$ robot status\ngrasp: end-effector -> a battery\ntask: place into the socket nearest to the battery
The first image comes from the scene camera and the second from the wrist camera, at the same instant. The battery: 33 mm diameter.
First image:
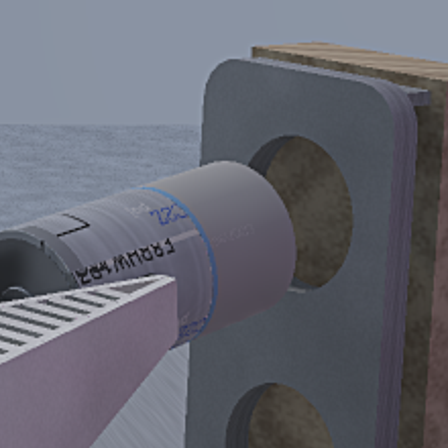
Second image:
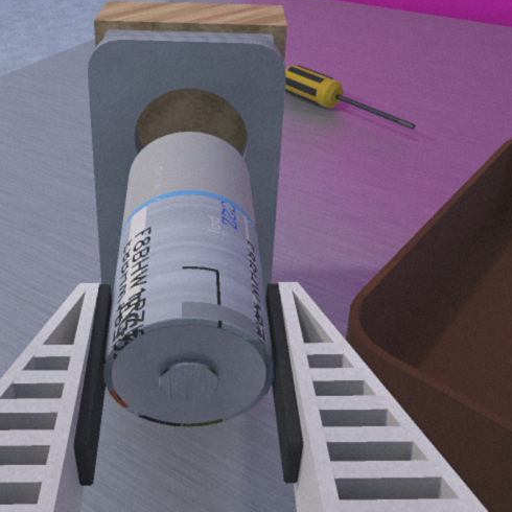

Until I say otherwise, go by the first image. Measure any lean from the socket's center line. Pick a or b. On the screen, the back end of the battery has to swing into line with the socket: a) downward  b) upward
b

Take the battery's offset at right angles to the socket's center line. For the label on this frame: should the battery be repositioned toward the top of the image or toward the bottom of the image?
Top

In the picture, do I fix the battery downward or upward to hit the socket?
Fix it upward in the picture.

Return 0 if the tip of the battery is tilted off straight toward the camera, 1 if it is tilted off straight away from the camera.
1

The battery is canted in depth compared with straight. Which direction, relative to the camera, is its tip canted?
Away from the camera
